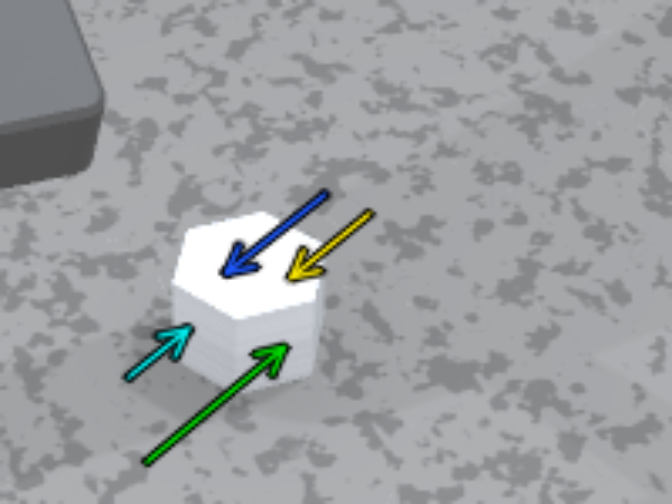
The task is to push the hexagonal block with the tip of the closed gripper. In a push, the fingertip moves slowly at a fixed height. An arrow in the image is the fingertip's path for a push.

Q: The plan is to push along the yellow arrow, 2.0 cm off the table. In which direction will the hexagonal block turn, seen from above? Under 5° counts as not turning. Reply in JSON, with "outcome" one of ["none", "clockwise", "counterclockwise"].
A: {"outcome": "clockwise"}
